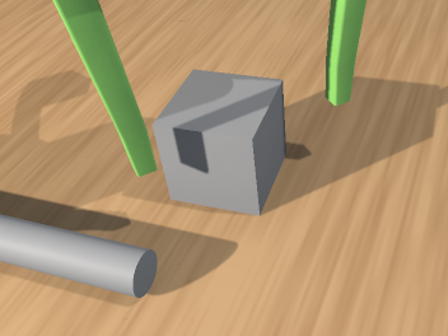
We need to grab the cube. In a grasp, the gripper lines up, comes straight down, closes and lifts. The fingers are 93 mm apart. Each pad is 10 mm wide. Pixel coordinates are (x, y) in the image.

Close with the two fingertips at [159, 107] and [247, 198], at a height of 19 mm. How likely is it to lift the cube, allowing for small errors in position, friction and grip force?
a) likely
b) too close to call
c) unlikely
c
